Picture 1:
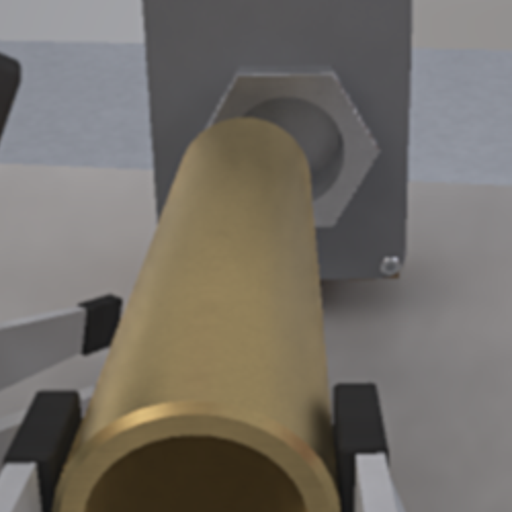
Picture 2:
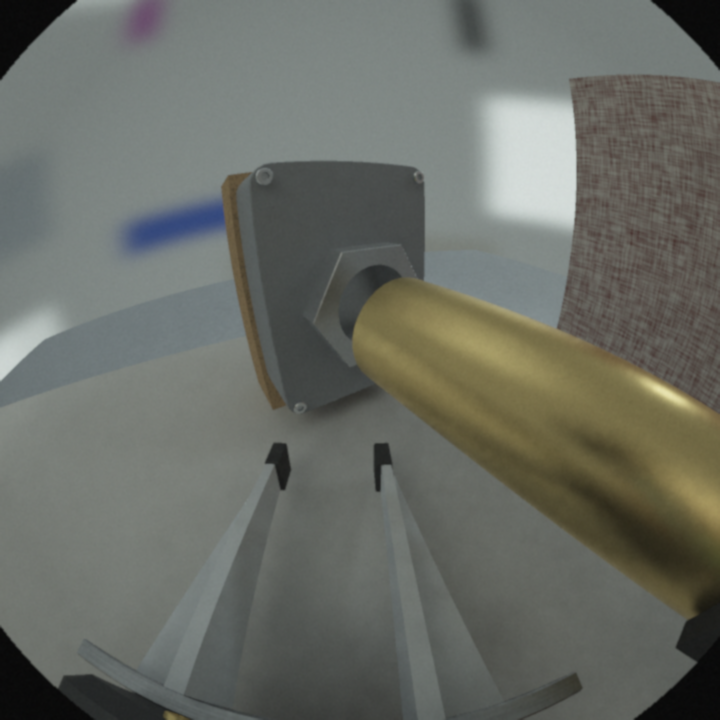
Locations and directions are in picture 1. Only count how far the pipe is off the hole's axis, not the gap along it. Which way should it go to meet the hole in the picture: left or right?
Right
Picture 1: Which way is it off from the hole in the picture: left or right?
Left
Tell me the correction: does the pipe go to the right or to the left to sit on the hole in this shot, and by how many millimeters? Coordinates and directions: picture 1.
To the right, 12 millimeters
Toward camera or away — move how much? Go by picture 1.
1 mm away from the camera.
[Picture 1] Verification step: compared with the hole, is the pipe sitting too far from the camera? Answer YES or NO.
NO
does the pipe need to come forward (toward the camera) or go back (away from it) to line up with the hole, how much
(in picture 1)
back, 1 mm
